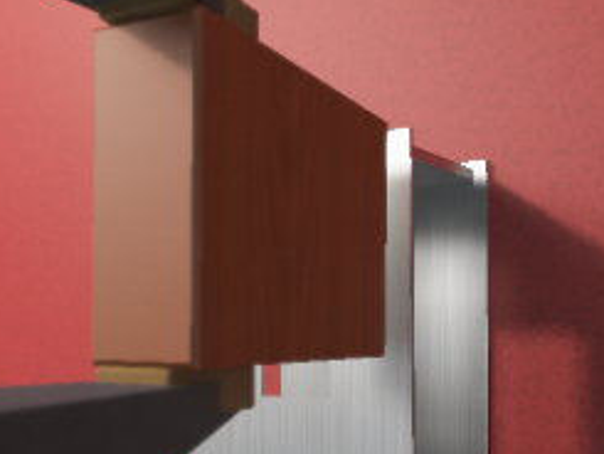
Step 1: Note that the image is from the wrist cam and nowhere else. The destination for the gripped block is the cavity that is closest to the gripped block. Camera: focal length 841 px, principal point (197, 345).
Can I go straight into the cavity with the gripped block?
No. Swing the gripped block's rear end 8° away from the viewer, pivoting on its tip. Move the gripped block 13.7 mm toward the bottom of the picture and 22.3 mm away from the viewer. Then push it straight in.
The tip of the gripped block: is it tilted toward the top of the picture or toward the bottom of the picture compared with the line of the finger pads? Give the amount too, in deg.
0°
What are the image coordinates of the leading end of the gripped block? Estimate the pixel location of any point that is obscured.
(346, 242)
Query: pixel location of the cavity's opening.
(293, 295)
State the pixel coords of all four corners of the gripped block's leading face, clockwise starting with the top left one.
(312, 137), (385, 128), (382, 352), (310, 350)
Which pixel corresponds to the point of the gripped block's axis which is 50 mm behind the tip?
(237, 215)
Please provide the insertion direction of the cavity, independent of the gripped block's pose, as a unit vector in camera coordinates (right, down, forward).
[0.64, -0.01, 0.76]
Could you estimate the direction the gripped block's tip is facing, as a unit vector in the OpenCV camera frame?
[0.53, -0.01, 0.85]
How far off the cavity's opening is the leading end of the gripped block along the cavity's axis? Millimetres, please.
14.9 mm
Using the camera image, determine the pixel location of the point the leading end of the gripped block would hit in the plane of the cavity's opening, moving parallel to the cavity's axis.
(378, 248)
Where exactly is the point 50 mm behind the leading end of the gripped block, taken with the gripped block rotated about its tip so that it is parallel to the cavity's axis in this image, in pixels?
(202, 218)
